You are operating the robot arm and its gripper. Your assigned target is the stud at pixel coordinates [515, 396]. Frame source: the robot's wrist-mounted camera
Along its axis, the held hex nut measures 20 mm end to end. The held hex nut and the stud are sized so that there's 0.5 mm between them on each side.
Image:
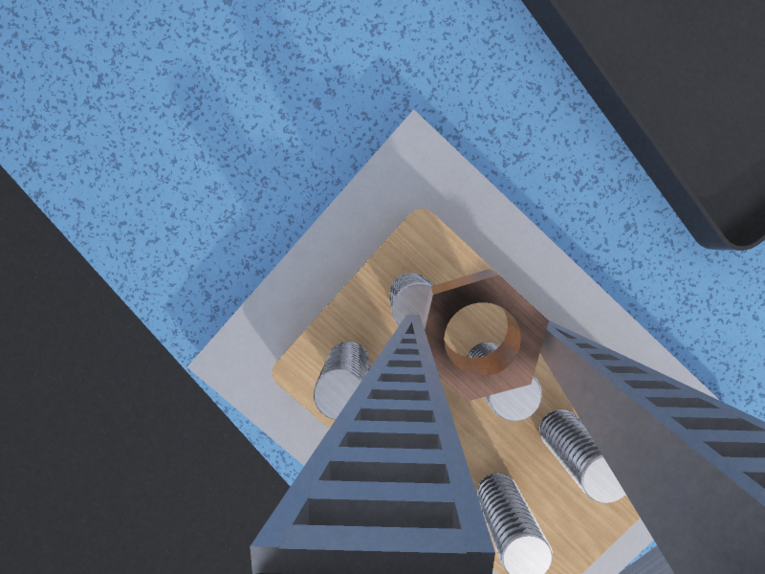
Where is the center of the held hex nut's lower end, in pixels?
(473, 325)
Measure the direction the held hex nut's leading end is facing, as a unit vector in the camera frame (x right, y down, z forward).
[0.08, -0.14, 0.99]
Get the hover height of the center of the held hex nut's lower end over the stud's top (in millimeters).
20.2
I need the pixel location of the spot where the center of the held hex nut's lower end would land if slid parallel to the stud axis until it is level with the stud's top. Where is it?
(463, 316)
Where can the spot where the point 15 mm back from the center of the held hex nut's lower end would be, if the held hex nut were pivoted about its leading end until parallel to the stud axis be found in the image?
(483, 334)
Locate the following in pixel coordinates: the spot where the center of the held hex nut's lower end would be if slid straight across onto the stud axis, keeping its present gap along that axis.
(532, 415)
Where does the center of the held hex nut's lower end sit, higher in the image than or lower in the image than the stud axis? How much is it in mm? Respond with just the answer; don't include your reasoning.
35.5 mm higher
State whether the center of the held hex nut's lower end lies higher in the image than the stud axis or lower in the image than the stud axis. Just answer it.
Higher
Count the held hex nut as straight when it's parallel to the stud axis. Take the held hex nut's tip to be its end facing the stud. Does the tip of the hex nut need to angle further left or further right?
Further left
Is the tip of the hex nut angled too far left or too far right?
Too far right
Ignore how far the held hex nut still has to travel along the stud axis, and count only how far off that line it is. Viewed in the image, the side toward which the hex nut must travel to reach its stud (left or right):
Right
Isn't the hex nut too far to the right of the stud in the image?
No
